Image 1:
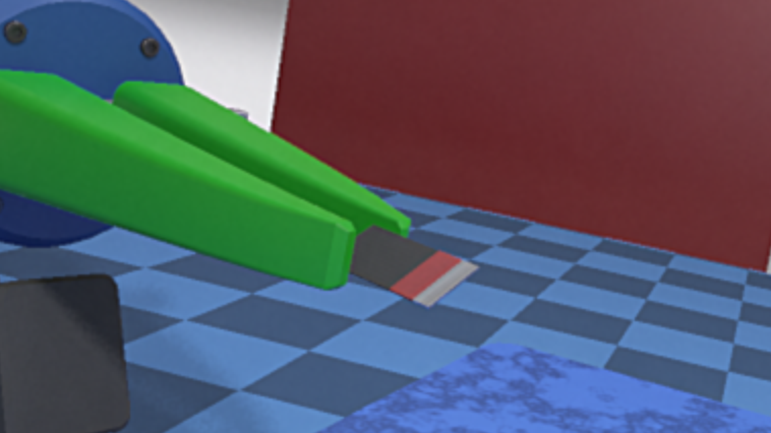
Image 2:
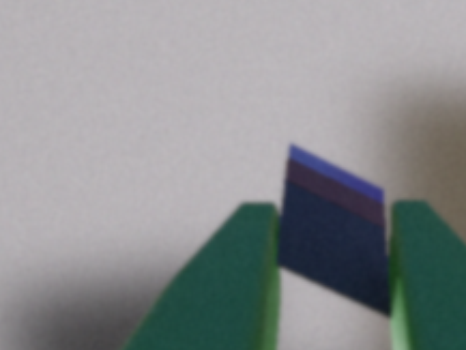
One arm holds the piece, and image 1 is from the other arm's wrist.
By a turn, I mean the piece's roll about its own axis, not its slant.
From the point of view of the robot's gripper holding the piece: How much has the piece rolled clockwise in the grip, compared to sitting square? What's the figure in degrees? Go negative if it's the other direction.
29
